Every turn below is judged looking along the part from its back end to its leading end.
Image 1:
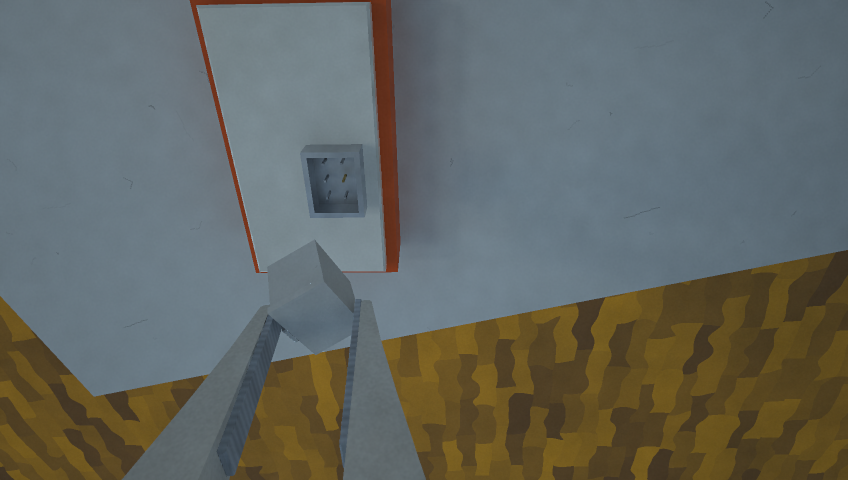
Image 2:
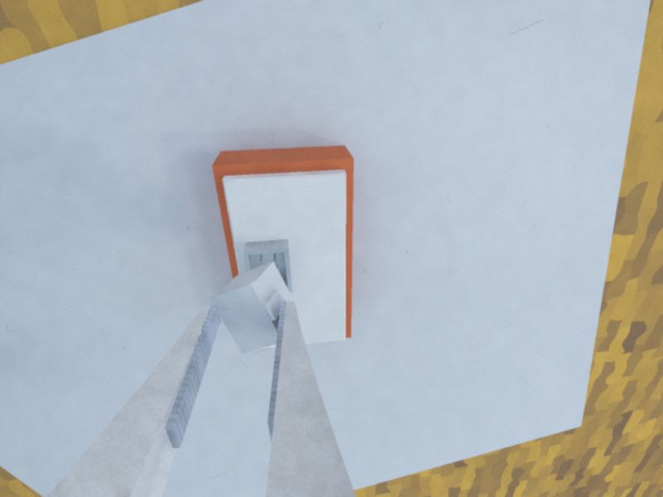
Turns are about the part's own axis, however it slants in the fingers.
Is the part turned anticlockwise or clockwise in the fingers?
Anticlockwise
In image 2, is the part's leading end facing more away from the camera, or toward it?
Away
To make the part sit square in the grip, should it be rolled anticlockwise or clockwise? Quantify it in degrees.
23.6 degrees clockwise
